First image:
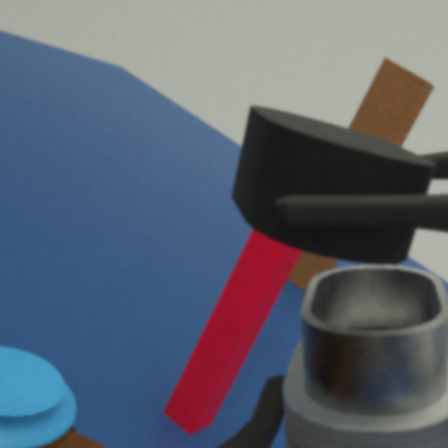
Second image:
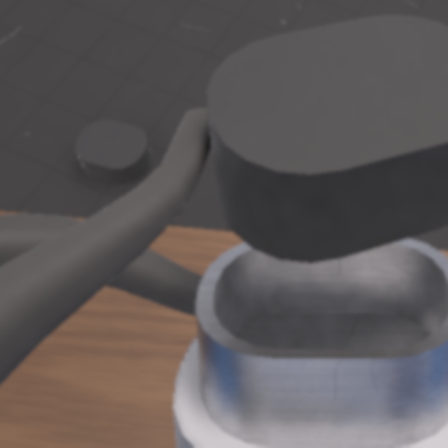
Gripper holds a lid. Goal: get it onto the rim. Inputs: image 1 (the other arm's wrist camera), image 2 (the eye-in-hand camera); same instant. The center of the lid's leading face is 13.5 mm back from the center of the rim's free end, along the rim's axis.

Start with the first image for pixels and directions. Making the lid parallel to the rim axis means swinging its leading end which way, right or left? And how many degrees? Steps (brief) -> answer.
Leading end at x=316, y=224
10 mm back along its center line: x=329, y=174
If it were straight, that would be at x=314, y=172
The difference has a component of 14.4 px right
At about 5.28 px/mm, that's 14.4 / 5.28 = 2.7 mm
Its rear end leans asin(2.7 / 10) = 16° that way, so its leading end points left
So: right, 16°
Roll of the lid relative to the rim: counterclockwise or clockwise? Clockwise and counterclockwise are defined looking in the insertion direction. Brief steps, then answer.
Across its leading end, its midline runs from x=237, y=209 to x=387, y=237
Matched to the rim, that would run from x=238, y=202 to x=393, y=245
So it's rolled about 21° counterclockwise
So: counterclockwise
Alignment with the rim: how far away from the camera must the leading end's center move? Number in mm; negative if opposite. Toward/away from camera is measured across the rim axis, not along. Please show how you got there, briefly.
The first image: leading end at x=316, y=224, rim at x=376, y=294
The second image: leading end at x=353, y=169, rim at x=332, y=289
Let g be the gap along the axis, d the offset away from the first image's camera, and s the offset to the right in the first image
s ≈ -11.4 mm
In the first image it looks 13.8 mm out along the axis: 0.94 g + 0.34 d + 0.02 s = 13.8
In the second image it looks 3.4 mm across the axis (right is positive): 1.0 d + 0.02 s = 3.4
Solving: g = 13.6 mm, d = 3.6 mm
So: -3.6
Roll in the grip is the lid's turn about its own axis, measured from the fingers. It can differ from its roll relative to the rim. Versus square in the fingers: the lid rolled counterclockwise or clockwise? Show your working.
Across its leading end, its midline runs from x=237, y=209 to x=387, y=237
Square in the fingers, that would run from x=238, y=202 to x=393, y=245
So it's rolled about 21° counterclockwise
So: counterclockwise
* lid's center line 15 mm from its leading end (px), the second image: x=355, y=98
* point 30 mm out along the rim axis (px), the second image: x=332, y=108
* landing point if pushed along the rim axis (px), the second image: x=352, y=242
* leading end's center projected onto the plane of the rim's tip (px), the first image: x=318, y=289
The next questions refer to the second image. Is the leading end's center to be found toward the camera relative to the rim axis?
no
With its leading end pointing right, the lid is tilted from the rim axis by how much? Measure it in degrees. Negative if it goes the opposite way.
-1
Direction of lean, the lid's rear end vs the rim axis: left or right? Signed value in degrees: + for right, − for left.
+1
